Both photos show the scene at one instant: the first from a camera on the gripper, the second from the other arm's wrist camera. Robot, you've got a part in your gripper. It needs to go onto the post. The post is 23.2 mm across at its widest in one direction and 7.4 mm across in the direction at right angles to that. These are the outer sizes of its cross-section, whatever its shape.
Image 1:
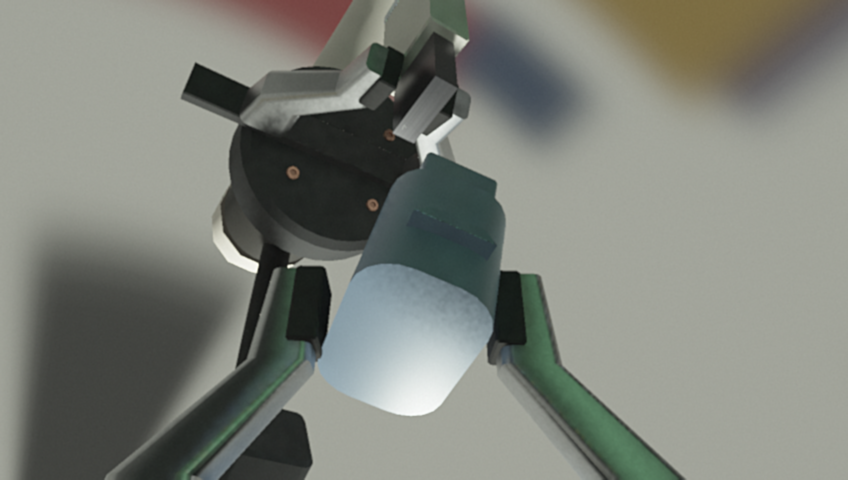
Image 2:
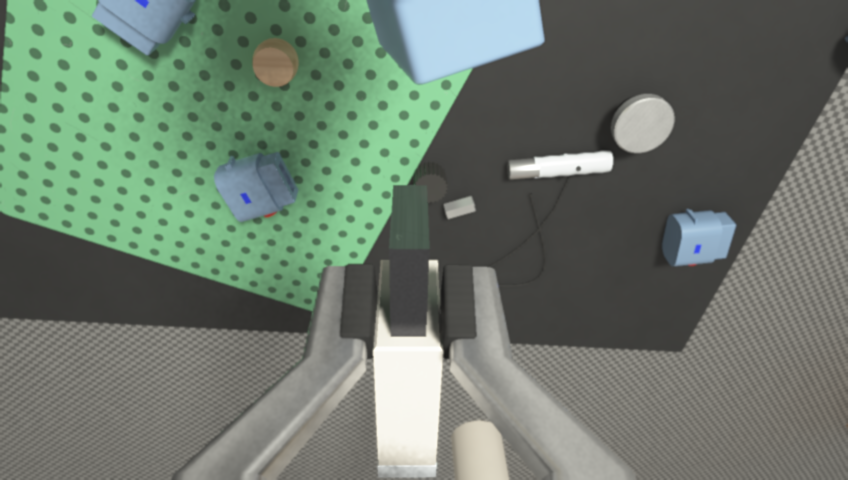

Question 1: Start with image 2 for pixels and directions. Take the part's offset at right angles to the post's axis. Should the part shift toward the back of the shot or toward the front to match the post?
Toward the back
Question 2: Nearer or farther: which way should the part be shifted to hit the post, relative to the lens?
Farther
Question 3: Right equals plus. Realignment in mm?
-6.1 mm
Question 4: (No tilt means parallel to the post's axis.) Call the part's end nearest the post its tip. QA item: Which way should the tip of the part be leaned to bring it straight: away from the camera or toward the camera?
The tip should be leaned 3.2° away from the camera.
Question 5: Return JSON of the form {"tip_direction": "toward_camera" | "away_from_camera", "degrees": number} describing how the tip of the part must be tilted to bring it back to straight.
{"tip_direction": "away_from_camera", "degrees": 3.2}
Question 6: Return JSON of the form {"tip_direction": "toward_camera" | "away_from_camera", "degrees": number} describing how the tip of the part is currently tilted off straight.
{"tip_direction": "toward_camera", "degrees": 3.2}
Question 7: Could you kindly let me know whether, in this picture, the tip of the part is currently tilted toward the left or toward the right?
The tip is tilted toward the right.
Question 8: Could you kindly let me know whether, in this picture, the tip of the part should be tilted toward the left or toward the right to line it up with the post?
The tip should be tilted toward the left.
